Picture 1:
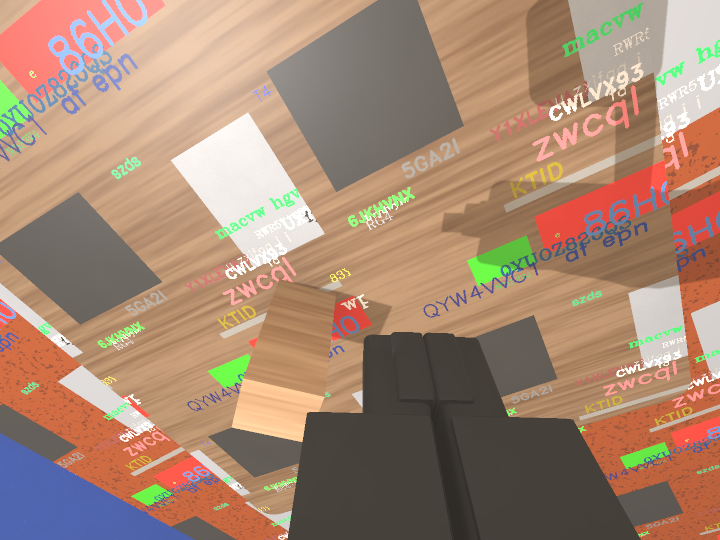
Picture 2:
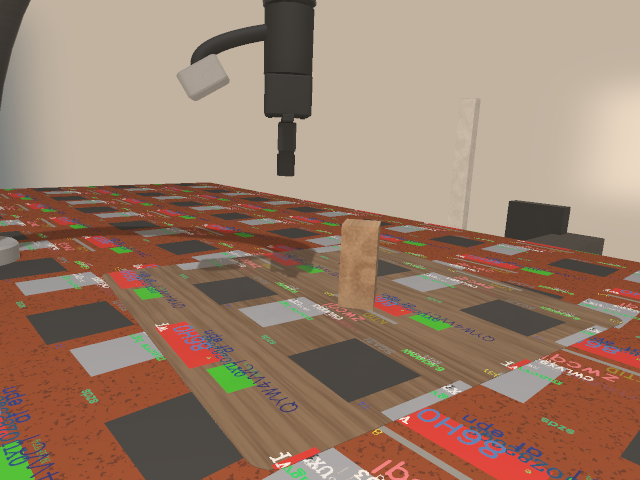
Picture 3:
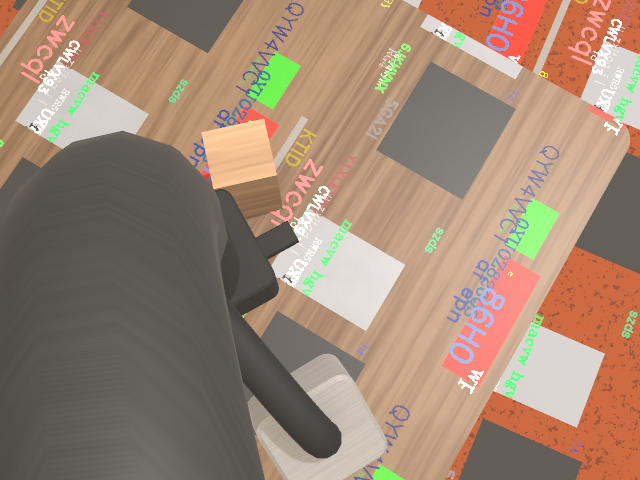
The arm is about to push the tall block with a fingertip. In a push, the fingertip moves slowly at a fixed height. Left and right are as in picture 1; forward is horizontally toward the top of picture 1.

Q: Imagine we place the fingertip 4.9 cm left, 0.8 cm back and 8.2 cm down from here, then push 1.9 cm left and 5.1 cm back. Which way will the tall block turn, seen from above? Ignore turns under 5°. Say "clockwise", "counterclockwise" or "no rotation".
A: counterclockwise
